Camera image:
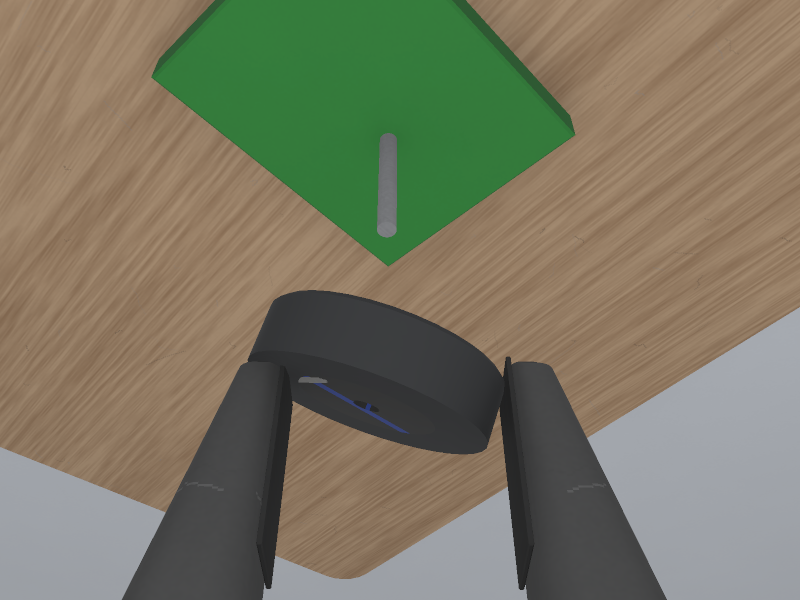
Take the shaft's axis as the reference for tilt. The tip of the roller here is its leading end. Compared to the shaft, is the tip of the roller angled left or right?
Right.
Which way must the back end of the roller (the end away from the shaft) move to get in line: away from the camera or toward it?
Toward it
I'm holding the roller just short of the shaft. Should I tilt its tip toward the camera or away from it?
Away from the camera.
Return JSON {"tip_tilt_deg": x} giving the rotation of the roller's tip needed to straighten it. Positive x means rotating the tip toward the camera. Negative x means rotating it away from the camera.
{"tip_tilt_deg": -25}
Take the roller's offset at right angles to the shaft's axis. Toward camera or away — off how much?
6 mm toward the camera.
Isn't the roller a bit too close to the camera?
Yes
